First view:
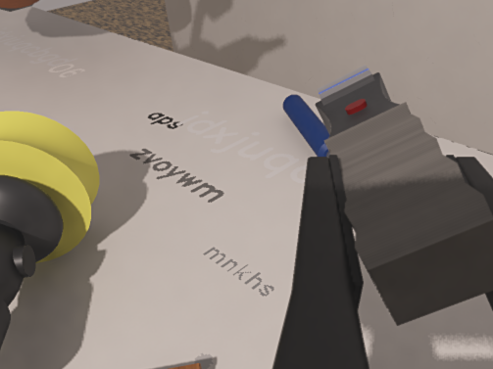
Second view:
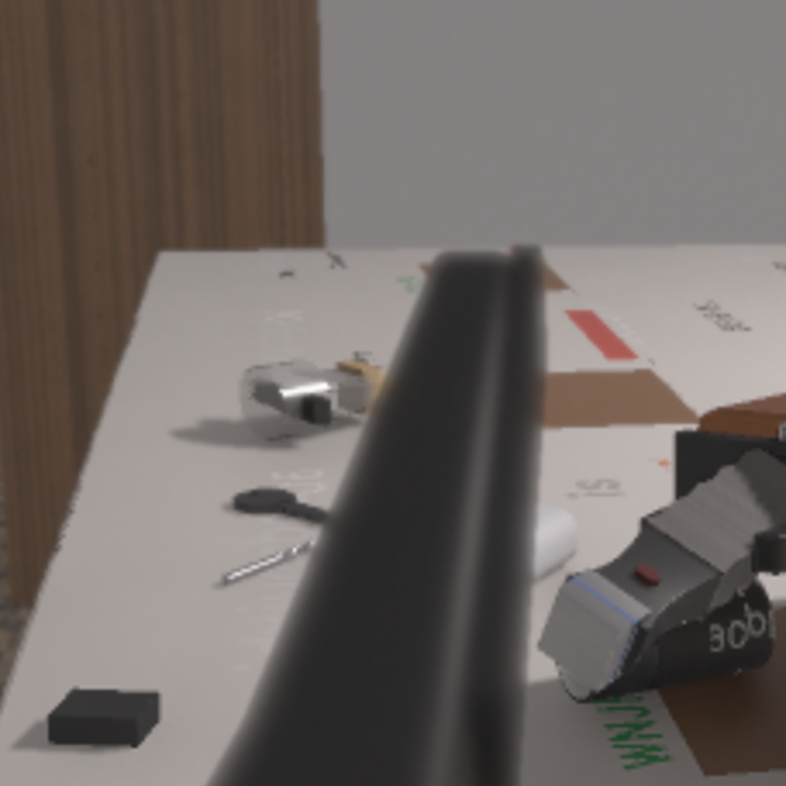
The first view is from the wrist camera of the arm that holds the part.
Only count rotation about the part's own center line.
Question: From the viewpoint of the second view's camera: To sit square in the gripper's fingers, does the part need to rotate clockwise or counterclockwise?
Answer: counterclockwise

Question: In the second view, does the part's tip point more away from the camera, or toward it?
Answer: toward
